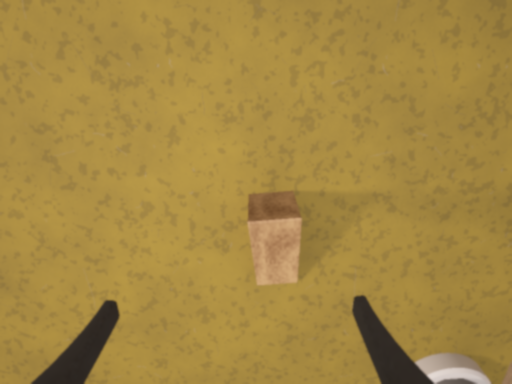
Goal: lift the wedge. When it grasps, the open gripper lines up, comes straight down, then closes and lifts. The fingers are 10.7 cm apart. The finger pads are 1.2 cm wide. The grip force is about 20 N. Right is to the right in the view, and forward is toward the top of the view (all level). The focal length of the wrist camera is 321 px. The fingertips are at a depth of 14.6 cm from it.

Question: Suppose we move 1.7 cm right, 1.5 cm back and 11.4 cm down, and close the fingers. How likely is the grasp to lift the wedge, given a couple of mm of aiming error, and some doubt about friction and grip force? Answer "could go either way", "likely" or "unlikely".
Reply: likely

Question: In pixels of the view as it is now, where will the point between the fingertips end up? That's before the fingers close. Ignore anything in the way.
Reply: (264, 219)

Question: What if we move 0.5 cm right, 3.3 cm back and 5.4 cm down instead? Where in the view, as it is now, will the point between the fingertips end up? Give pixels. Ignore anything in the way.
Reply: (249, 287)

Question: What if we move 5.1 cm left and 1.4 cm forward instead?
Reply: (118, 282)

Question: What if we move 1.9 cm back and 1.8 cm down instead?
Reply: (238, 309)

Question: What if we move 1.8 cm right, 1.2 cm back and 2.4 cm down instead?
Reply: (272, 291)

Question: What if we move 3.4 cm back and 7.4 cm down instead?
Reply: (242, 269)

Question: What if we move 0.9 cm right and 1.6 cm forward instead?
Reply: (256, 278)

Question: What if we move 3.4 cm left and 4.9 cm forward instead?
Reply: (147, 209)

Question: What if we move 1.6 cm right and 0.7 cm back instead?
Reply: (270, 318)
